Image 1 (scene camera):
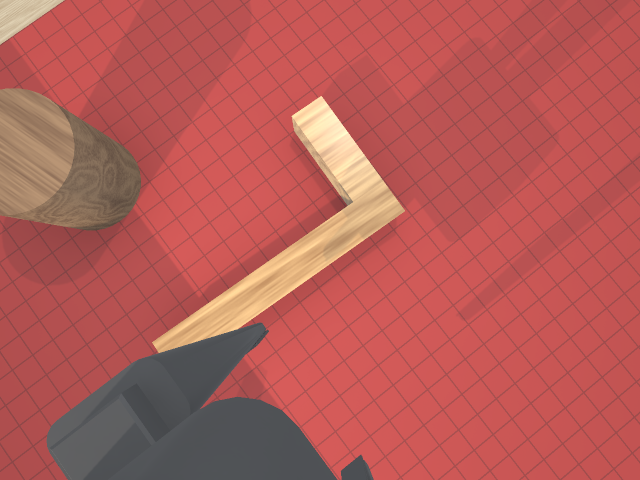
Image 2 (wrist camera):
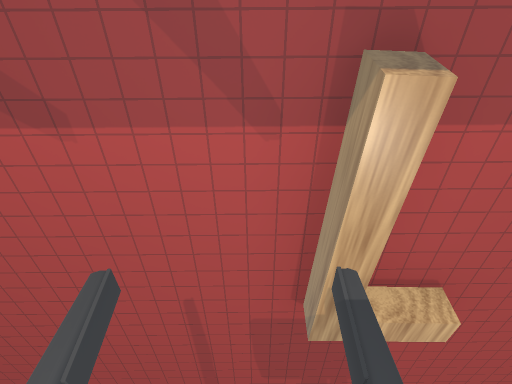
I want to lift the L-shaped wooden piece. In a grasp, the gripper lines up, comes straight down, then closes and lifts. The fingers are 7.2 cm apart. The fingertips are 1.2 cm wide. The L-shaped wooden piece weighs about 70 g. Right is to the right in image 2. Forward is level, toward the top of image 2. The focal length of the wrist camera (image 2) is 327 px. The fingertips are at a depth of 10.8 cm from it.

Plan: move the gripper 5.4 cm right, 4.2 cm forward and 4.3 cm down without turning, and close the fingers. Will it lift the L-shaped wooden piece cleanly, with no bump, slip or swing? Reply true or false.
true

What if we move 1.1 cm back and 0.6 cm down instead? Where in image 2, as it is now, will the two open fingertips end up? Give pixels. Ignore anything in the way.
[129, 282] and [326, 280]

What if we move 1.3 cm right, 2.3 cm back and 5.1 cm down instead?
[188, 220] and [333, 219]

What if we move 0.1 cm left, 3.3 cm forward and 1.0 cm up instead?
[62, 232] and [358, 229]

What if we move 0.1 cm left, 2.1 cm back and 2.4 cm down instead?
[146, 261] and [314, 260]

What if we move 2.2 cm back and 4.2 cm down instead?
[157, 232] and [309, 230]

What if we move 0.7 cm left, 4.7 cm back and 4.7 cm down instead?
[155, 258] and [291, 257]
